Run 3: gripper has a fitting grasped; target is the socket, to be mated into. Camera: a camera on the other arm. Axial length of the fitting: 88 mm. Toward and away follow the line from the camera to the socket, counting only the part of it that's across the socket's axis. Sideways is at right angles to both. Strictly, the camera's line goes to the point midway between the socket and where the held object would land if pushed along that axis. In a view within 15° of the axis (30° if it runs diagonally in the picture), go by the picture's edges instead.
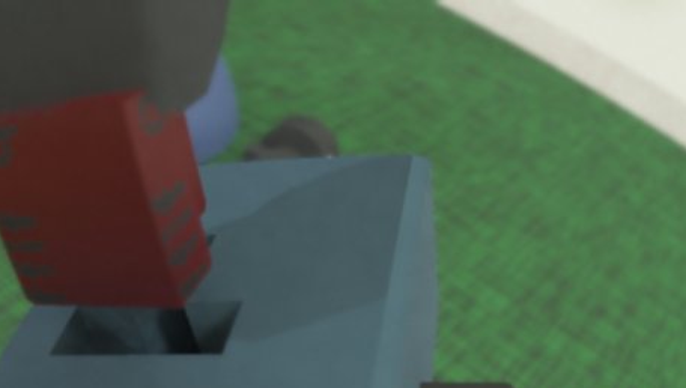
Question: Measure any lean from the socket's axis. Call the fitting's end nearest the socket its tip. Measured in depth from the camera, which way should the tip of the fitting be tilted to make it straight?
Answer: Away from the camera

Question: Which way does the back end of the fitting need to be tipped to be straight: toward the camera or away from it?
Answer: The back end needs to be tipped toward the camera.

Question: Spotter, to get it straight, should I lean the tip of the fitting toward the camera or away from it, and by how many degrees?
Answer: Away from the camera, 4.5°

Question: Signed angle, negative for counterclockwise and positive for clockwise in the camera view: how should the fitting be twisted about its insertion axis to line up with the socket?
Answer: -6.8°

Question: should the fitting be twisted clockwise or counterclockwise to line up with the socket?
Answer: counterclockwise
